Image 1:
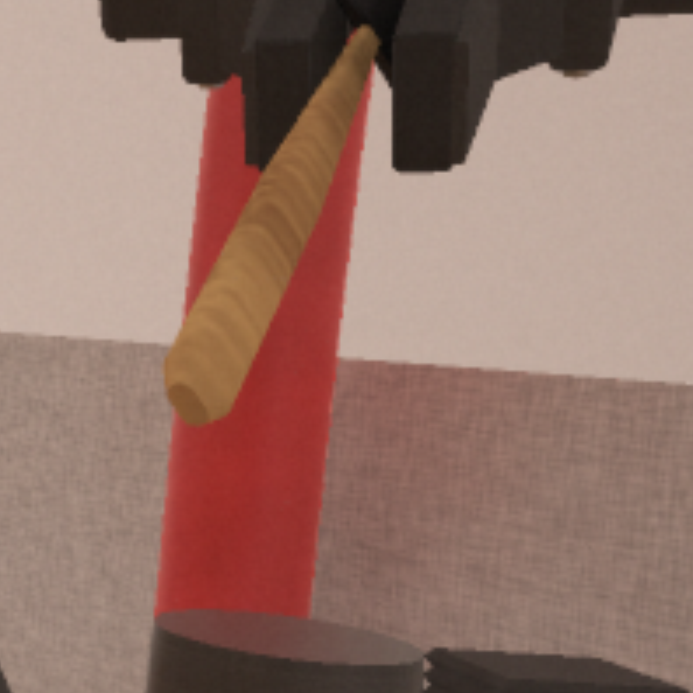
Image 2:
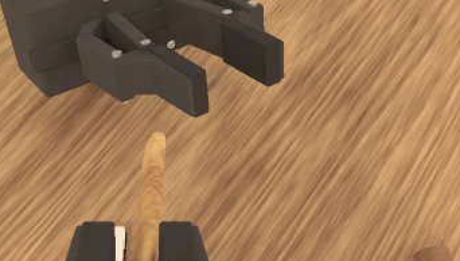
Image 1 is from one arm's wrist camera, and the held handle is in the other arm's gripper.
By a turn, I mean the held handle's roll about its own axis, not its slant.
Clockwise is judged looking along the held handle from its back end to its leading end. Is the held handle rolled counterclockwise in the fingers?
No
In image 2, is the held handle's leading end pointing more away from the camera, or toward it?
Away
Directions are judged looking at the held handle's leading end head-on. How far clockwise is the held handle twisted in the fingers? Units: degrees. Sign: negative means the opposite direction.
-28
